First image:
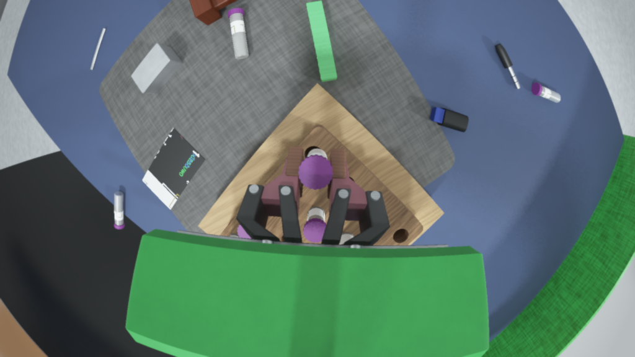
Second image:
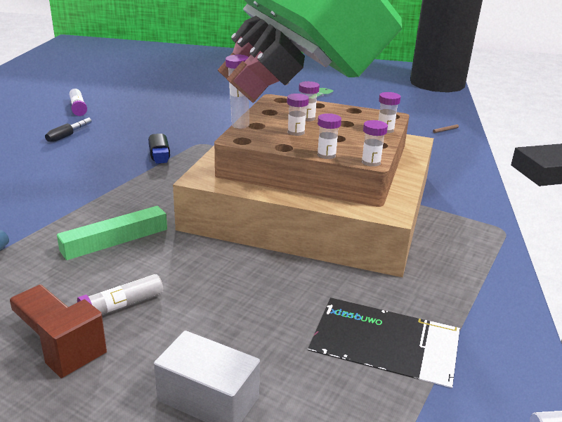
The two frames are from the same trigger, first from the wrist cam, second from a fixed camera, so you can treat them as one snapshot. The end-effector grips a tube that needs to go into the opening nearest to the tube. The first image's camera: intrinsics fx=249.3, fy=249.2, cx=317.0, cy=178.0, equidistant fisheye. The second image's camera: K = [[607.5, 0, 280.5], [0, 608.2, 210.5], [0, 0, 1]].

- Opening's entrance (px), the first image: [313, 155]
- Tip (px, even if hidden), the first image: [317, 158]
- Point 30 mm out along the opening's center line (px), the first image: [312, 164]
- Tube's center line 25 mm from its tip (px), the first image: [316, 163]
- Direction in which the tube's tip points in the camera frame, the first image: [0.01, -0.22, 0.98]
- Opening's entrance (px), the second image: [242, 141]
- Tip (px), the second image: [240, 125]
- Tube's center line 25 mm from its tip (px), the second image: [239, 94]
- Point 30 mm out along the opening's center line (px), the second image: [242, 103]
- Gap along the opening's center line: 11.5 mm
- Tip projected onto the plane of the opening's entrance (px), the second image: [240, 139]
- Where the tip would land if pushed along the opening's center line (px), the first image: [317, 155]

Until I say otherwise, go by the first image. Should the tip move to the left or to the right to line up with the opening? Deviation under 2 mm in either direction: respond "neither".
Left

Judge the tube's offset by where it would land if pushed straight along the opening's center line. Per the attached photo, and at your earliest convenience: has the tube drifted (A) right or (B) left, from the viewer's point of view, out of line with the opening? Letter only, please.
A

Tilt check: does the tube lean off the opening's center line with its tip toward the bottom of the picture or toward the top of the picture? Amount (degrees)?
3° down

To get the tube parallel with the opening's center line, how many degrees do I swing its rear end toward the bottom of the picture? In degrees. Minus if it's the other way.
3

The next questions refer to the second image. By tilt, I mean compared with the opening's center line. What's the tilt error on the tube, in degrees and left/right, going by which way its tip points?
3° right

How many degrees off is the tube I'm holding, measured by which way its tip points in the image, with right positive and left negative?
3°
